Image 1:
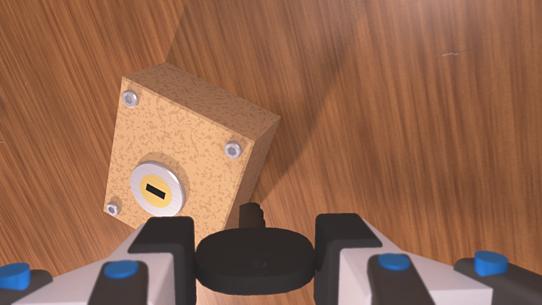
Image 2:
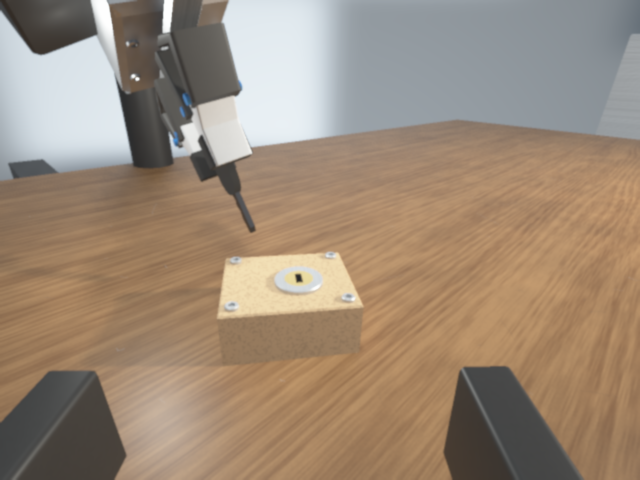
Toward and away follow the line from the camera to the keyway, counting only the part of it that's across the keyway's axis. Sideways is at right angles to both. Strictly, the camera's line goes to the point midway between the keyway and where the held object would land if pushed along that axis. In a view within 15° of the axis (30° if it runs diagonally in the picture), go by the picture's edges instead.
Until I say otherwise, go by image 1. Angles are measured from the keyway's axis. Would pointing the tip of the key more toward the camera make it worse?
No

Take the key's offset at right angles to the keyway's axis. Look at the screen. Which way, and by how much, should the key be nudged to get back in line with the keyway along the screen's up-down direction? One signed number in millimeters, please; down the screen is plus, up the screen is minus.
-26.0 mm

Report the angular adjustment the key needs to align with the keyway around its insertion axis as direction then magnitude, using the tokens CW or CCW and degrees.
CW 21.2

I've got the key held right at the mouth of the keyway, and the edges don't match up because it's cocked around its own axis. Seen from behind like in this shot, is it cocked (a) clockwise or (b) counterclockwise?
b

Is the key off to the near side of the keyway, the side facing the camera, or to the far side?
near

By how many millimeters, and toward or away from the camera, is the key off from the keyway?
33.3 mm toward the camera.

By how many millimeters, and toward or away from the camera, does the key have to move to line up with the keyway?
33.3 mm away from the camera.
